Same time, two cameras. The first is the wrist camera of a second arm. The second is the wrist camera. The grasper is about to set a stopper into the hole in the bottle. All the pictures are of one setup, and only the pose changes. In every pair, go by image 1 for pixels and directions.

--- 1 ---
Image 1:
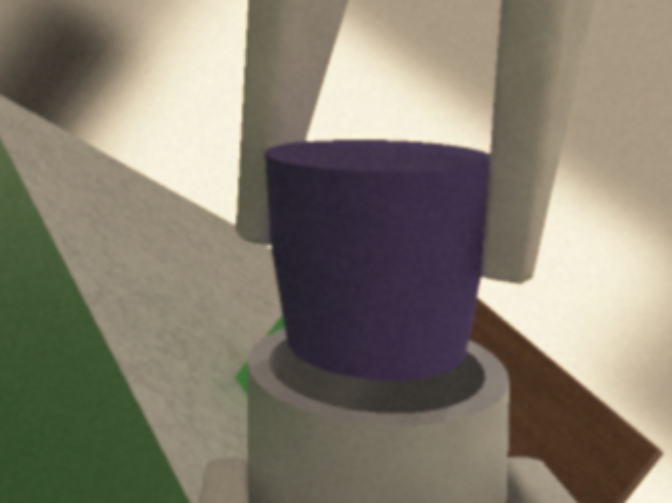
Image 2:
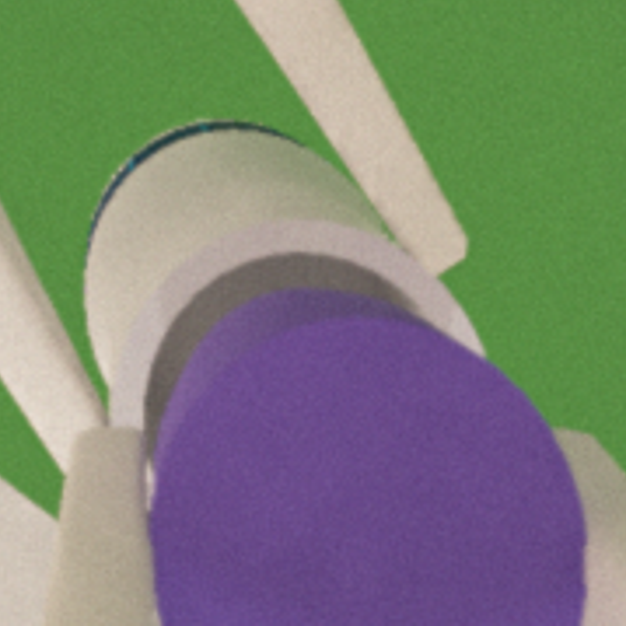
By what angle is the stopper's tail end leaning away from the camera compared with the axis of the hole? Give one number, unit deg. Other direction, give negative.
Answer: 0

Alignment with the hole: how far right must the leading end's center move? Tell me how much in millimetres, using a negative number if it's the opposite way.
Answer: 0
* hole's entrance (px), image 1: (374, 362)
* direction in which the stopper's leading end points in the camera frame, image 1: [0.00, 1.00, 0.06]

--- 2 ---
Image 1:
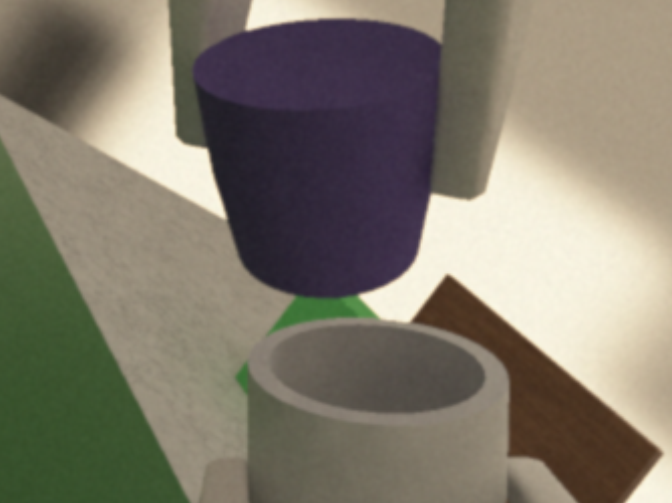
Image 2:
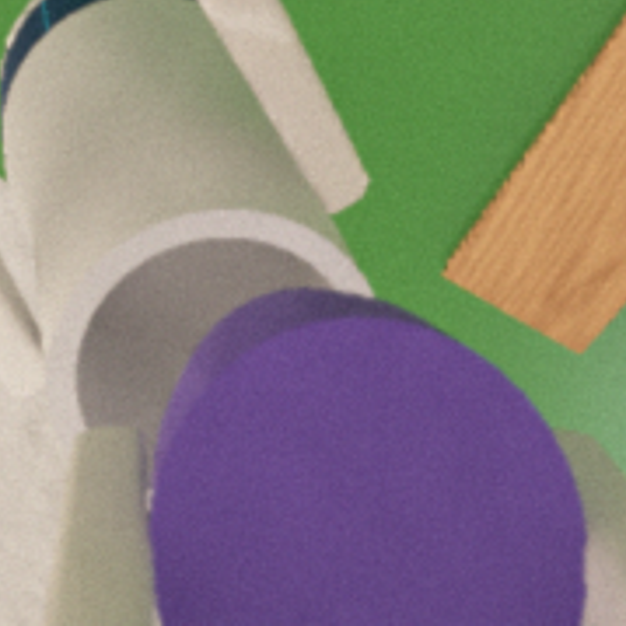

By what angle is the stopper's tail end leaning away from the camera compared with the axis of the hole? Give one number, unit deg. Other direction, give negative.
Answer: -20

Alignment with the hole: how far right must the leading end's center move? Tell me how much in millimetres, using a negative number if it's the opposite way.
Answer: 7
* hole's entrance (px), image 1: (374, 362)
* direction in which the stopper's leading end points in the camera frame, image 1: [0.09, 0.92, 0.38]

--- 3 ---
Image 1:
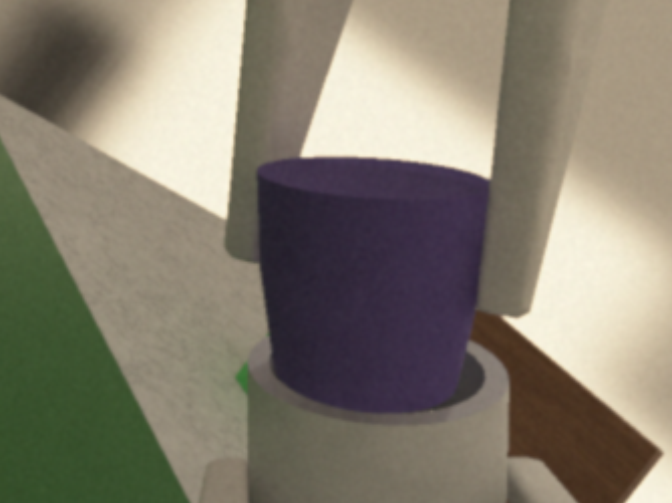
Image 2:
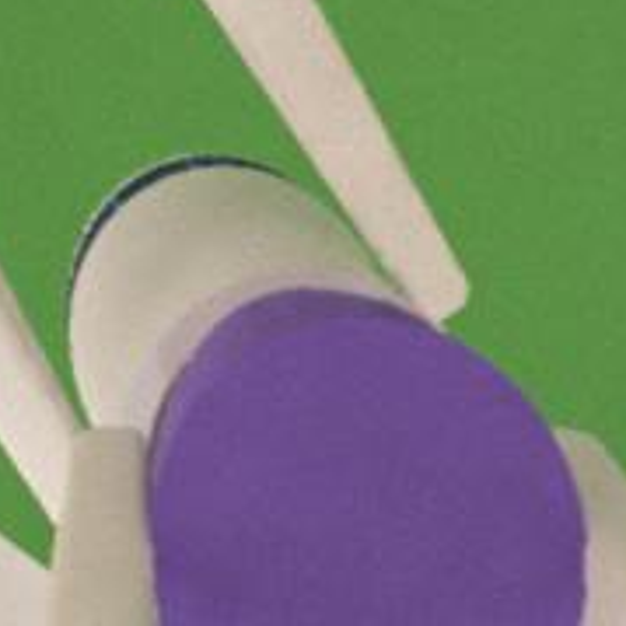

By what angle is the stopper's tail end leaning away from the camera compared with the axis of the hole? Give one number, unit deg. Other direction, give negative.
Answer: 0

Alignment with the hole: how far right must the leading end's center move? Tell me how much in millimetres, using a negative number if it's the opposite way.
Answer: 1
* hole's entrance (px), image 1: (374, 362)
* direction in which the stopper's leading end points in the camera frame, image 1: [-0.03, 1.00, 0.07]

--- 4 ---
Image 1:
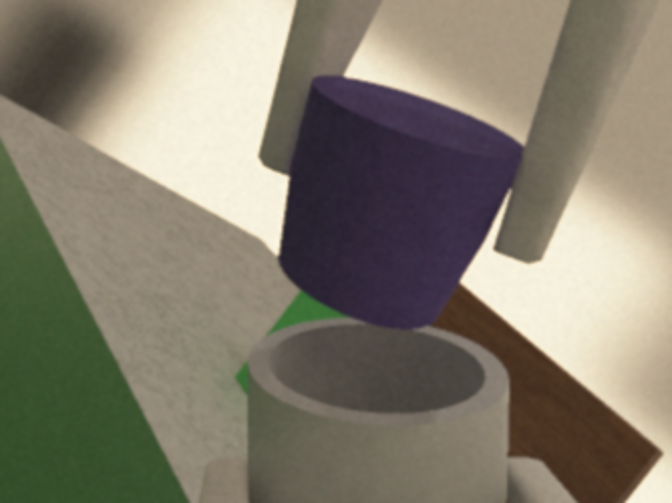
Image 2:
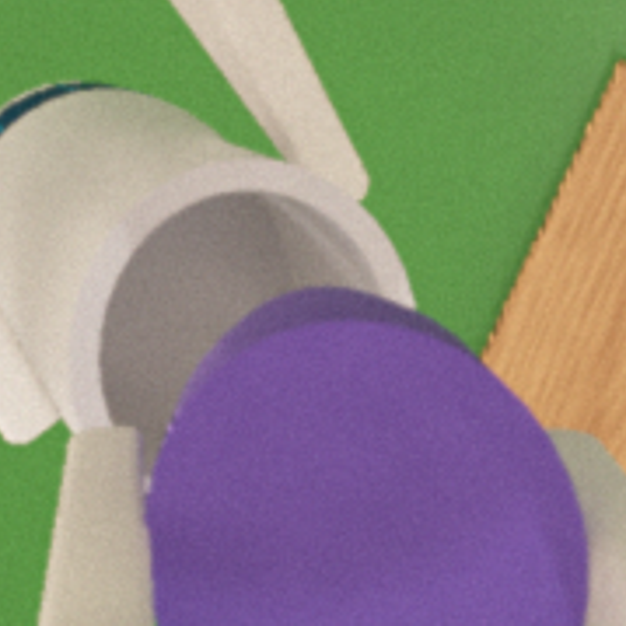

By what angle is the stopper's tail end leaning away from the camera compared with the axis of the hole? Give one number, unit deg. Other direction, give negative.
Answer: -7

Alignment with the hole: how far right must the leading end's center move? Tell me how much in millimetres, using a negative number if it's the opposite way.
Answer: 3
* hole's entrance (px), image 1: (374, 362)
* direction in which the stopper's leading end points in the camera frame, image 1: [-0.28, 0.93, 0.22]

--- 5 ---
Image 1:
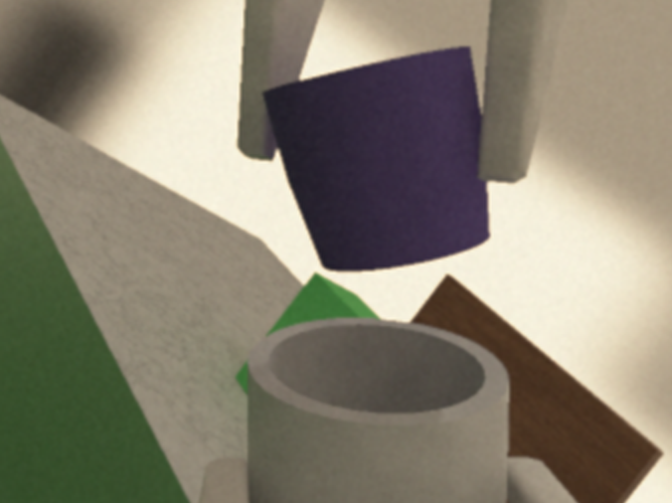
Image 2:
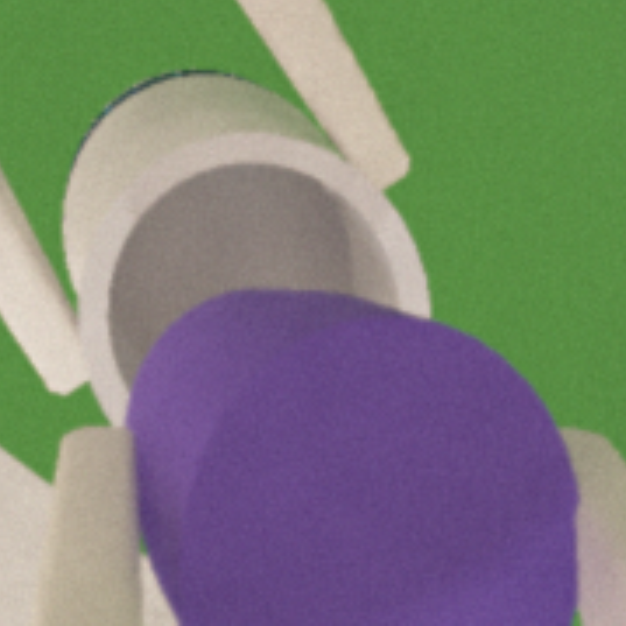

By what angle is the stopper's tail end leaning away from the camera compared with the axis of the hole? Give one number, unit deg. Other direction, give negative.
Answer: 5

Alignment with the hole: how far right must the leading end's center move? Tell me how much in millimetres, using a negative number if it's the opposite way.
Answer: -4
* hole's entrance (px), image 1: (374, 362)
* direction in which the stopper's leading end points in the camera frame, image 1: [0.21, 0.98, -0.07]

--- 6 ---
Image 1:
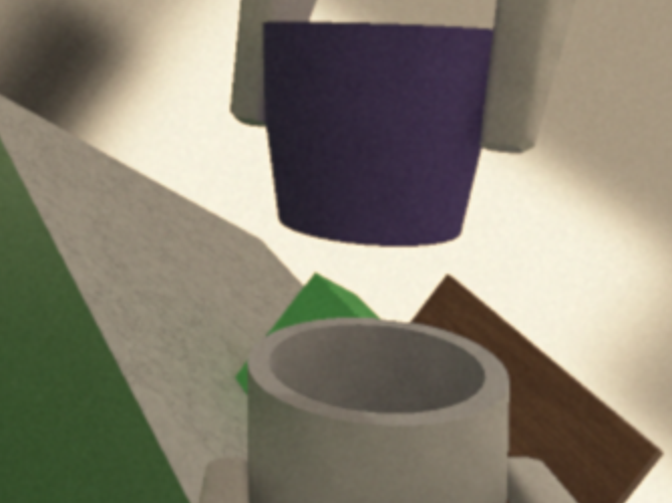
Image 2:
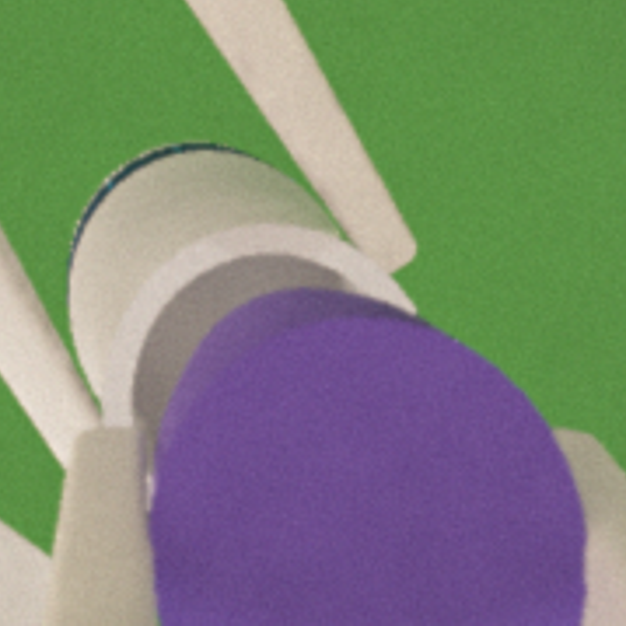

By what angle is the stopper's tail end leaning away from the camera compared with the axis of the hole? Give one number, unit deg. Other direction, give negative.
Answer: 1

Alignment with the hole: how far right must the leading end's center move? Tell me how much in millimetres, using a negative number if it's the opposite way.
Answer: 1
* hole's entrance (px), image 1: (374, 362)
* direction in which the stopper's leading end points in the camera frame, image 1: [-0.04, 1.00, 0.05]
